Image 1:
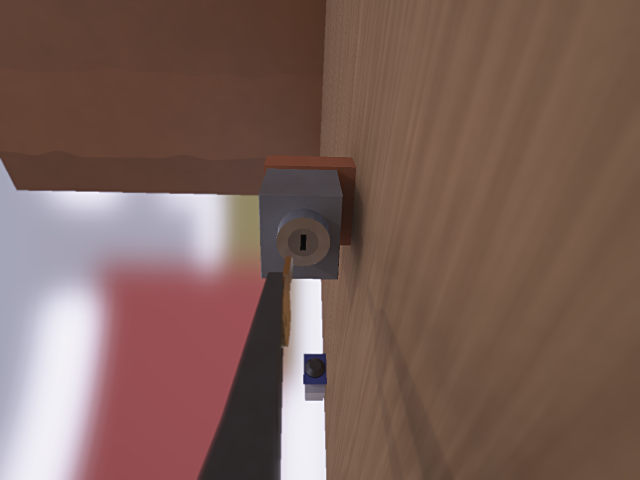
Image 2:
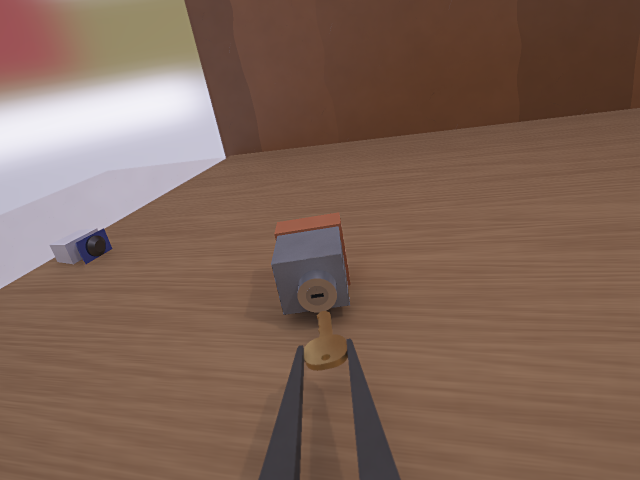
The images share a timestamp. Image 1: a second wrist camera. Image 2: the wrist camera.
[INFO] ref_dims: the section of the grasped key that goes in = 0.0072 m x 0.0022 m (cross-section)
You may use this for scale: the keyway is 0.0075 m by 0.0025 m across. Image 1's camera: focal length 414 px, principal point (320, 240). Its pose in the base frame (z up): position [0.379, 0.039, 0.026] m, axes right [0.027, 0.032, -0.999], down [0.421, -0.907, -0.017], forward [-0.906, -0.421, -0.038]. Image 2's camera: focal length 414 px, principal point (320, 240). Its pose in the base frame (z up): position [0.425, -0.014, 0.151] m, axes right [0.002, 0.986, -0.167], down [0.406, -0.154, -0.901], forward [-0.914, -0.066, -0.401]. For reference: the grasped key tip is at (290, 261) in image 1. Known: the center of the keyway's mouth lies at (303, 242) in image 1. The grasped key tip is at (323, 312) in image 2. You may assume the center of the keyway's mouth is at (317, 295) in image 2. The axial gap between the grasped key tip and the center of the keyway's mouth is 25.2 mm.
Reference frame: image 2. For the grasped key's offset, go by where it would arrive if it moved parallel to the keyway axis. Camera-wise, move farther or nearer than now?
Farther

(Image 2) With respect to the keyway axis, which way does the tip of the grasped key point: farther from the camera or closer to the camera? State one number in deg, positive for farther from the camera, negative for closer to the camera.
2

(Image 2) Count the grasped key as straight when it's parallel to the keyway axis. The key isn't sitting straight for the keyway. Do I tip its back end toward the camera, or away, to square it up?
Away

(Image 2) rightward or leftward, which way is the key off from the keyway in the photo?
rightward

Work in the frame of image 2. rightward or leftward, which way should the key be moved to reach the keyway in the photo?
leftward

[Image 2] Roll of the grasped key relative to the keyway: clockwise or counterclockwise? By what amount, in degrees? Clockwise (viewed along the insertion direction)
Counterclockwise, 4°
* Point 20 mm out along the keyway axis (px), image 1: (302, 265)
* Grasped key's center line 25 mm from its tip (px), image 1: (284, 297)
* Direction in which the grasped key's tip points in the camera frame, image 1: [0.01, -0.39, 0.92]
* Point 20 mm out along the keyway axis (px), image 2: (317, 315)
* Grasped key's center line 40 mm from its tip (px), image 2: (326, 362)
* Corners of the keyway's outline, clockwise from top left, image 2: (310, 294), (323, 292), (324, 296), (311, 298)
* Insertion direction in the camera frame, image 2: [0.00, -0.41, 0.91]
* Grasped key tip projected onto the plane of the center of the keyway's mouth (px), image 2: (322, 287)
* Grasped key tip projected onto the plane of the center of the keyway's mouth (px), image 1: (292, 233)

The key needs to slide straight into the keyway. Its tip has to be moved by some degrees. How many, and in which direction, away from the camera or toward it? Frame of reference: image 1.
2 degrees, toward the camera.

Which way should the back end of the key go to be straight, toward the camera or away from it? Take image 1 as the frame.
Away from the camera, by 2°.

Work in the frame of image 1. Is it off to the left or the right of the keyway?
left

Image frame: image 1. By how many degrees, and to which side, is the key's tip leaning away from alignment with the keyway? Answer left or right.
2 degrees, right

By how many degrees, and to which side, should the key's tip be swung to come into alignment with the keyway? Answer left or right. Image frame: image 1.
2 degrees, left
